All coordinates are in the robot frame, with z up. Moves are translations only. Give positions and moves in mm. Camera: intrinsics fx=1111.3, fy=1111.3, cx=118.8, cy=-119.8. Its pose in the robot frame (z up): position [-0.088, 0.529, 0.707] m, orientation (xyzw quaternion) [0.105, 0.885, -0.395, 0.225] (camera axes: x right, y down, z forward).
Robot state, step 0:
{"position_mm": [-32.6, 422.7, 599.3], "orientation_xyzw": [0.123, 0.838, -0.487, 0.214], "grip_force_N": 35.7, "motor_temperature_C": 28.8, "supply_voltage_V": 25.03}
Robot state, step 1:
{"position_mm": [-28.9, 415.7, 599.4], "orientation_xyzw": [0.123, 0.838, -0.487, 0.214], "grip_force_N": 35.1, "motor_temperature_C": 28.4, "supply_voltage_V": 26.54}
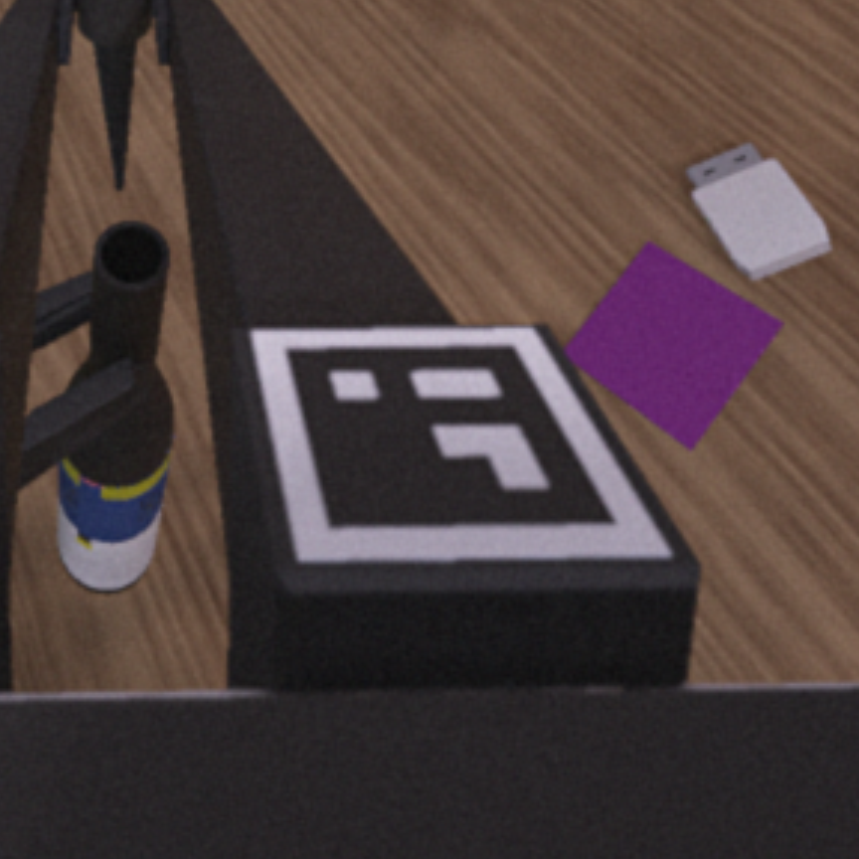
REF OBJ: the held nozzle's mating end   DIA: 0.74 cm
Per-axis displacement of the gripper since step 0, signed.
[3.7, -7.0, 0.1]
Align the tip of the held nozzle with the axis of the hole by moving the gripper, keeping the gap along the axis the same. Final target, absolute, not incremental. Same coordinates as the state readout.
[-31.0, 422.1, 598.2]
